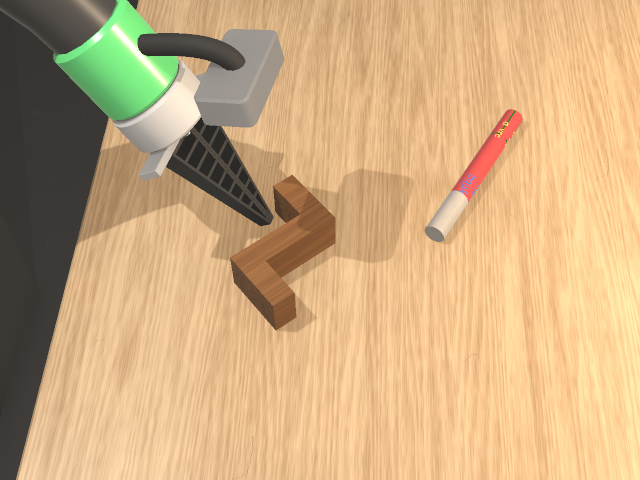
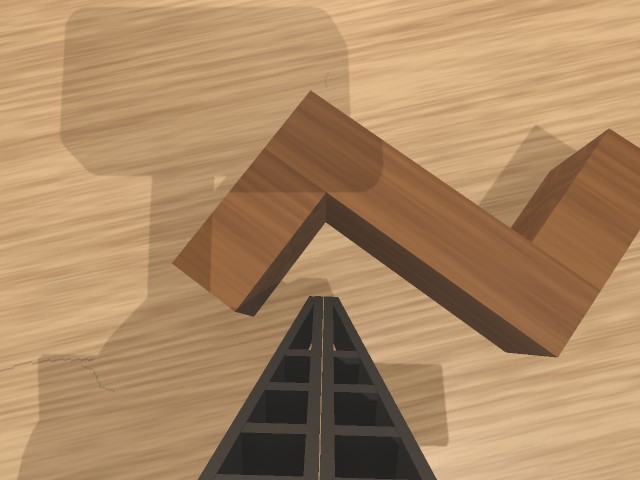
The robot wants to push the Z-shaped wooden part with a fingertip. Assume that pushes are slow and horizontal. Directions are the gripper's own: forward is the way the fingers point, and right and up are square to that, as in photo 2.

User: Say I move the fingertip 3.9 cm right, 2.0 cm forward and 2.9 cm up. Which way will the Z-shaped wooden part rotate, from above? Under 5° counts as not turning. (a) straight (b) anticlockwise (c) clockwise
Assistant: a

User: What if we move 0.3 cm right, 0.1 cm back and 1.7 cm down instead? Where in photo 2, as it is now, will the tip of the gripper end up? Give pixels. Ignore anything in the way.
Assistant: (334, 368)

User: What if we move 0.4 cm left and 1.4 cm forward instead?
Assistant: (308, 287)

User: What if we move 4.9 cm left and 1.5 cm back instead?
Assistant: (110, 341)
